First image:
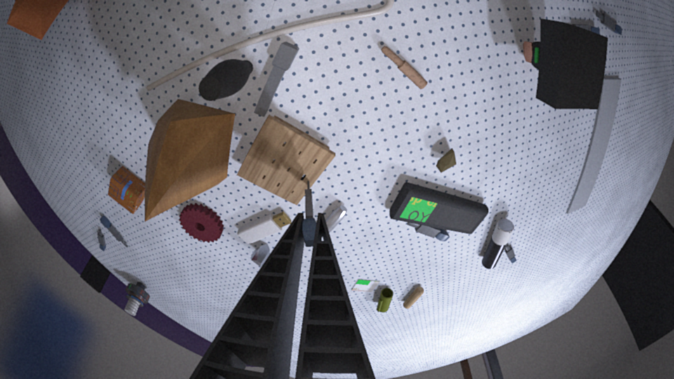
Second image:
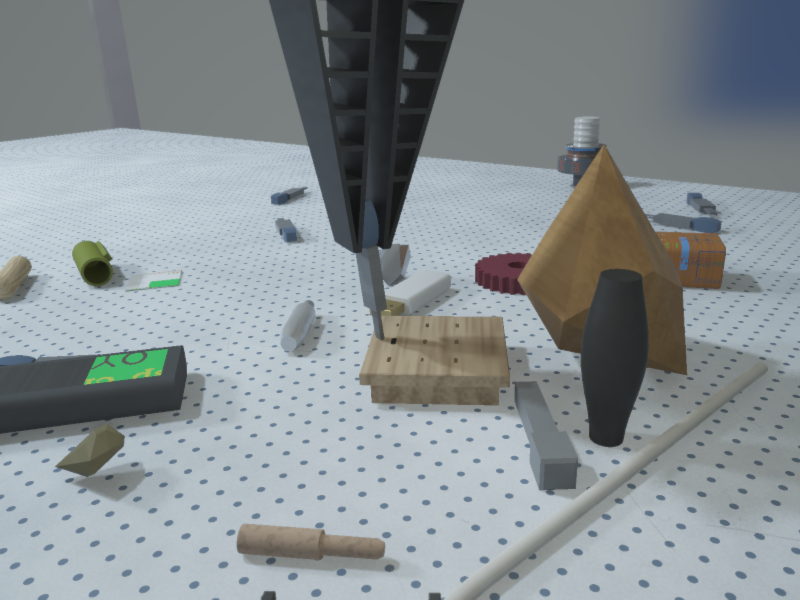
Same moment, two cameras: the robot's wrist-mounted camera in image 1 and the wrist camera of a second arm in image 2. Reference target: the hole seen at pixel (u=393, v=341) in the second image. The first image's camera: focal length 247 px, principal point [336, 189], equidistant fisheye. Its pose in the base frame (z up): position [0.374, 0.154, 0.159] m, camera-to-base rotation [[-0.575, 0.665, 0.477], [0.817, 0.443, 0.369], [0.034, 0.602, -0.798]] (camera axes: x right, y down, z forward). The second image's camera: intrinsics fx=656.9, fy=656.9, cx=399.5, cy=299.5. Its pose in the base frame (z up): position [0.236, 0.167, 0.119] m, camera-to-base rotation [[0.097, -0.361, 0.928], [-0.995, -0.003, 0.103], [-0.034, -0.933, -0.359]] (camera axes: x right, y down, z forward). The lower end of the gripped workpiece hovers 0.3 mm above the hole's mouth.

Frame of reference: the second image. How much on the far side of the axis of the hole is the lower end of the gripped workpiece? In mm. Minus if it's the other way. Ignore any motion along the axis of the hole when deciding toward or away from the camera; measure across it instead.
3

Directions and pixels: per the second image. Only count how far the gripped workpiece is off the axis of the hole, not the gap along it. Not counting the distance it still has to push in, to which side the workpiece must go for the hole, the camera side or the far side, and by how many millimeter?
To the camera side, 3 mm.

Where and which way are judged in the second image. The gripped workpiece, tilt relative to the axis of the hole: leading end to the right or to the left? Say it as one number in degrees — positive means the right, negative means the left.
5

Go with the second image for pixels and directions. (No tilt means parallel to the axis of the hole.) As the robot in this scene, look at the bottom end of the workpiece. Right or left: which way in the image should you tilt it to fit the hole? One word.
left

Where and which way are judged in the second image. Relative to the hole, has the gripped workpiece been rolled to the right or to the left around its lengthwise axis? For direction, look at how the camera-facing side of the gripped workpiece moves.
Right

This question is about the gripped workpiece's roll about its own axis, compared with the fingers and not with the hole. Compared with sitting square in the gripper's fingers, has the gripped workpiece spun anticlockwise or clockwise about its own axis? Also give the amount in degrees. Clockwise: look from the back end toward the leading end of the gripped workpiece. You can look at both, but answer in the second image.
Can't tell exactly from this view: probably between 30° clockwise and 4° anticlockwise. I'd look again from closer, or from another side.
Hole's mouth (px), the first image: [303, 177]
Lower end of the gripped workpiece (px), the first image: [308, 183]
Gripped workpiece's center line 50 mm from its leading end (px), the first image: [310, 237]
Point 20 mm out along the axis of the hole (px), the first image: [301, 194]
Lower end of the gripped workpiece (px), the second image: [380, 338]
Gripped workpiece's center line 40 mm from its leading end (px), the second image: [365, 239]
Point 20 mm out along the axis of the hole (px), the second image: [391, 292]
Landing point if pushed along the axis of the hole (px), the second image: [380, 338]
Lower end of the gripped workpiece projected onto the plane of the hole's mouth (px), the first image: [308, 182]

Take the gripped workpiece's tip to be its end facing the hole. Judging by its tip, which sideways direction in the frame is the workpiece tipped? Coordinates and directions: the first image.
Left
